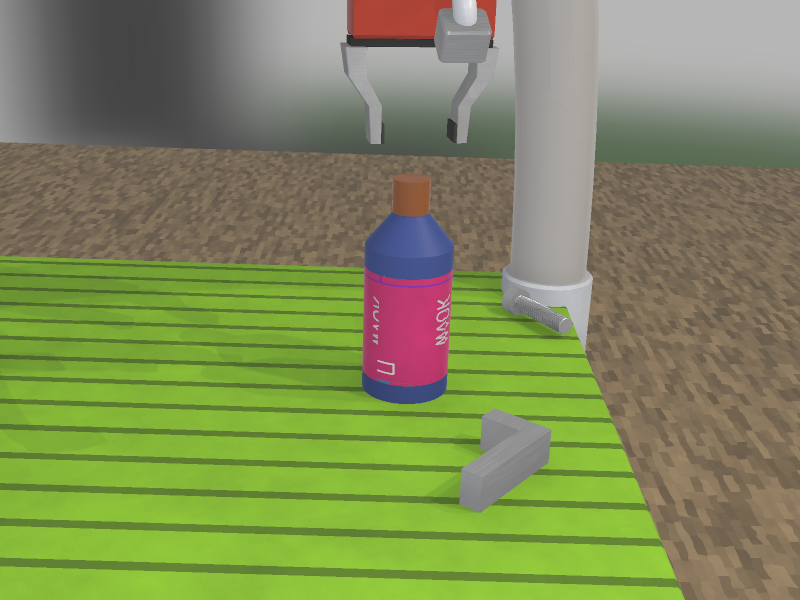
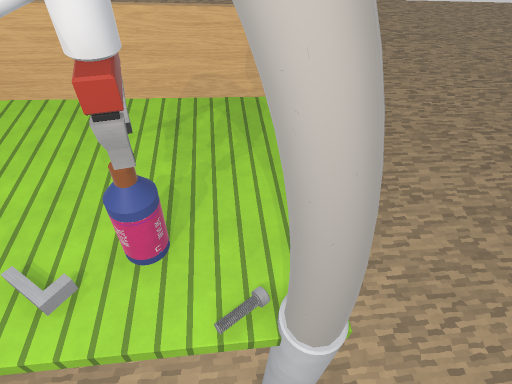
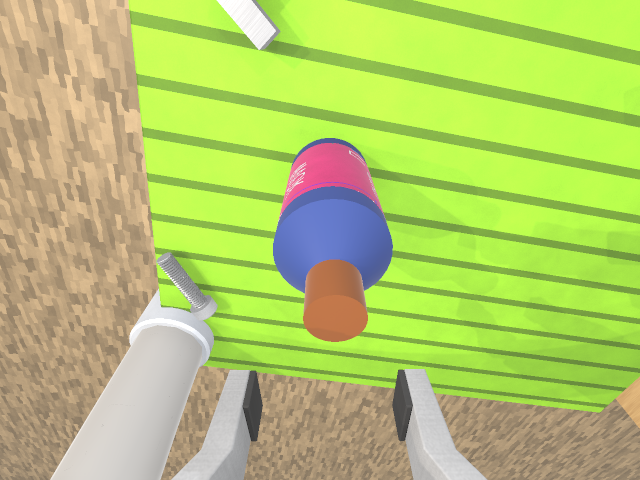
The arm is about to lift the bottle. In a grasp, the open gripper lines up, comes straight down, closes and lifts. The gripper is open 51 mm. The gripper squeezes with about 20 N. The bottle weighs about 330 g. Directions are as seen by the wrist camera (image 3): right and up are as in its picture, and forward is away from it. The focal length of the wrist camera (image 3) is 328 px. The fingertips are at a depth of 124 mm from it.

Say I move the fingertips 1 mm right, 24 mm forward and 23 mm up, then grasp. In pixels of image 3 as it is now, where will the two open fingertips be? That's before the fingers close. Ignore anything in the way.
(272, 312) and (385, 311)

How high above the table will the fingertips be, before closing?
161 mm

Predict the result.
It's held firmly, and lifts cleanly.
